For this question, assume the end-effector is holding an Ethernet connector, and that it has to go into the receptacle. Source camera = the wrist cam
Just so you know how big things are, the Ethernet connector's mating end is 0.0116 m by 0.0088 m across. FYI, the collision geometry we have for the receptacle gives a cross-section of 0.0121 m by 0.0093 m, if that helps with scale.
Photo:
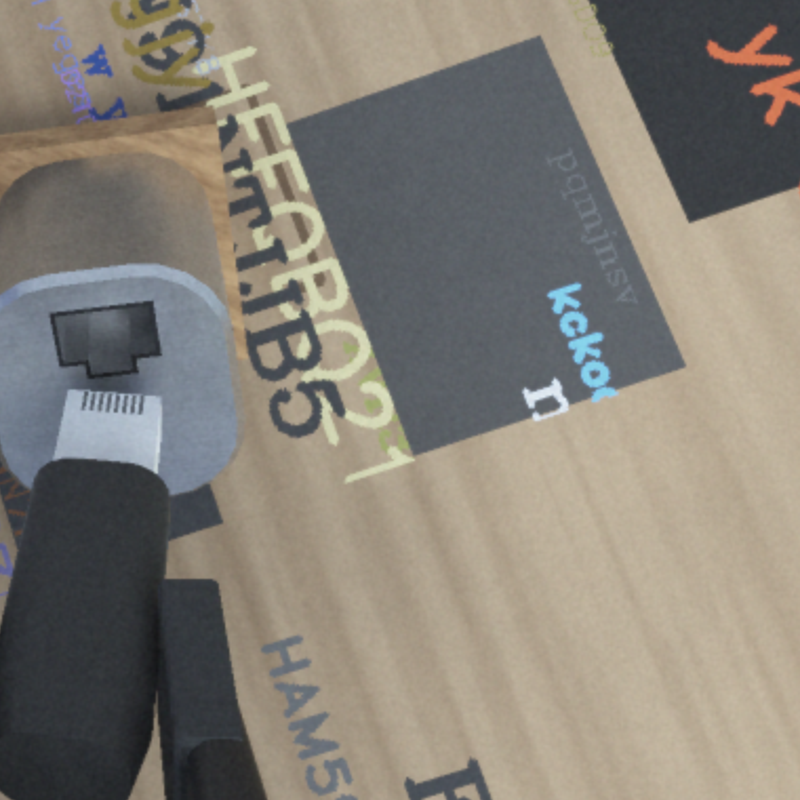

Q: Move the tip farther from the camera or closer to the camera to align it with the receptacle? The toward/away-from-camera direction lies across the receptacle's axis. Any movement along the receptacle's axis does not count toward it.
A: closer
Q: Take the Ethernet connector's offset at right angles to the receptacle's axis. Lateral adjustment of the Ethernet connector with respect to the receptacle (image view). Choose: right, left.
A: Left
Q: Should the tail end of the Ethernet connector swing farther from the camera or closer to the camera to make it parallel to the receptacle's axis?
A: closer
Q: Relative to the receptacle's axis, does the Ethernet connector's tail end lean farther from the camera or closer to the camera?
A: farther
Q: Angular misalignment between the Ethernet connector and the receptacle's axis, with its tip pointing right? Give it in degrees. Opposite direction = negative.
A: 7
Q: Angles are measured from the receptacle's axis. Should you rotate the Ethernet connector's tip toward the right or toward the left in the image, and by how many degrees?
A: Toward the left, 7°
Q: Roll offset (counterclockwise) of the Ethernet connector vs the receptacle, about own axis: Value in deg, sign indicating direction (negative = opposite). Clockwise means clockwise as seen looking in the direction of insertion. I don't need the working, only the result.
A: -8
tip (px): [114, 413]
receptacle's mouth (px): [105, 334]
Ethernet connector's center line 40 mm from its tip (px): [73, 682]
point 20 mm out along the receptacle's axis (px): [106, 435]
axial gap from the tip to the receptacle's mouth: 5.3 mm
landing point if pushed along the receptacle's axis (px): [114, 387]
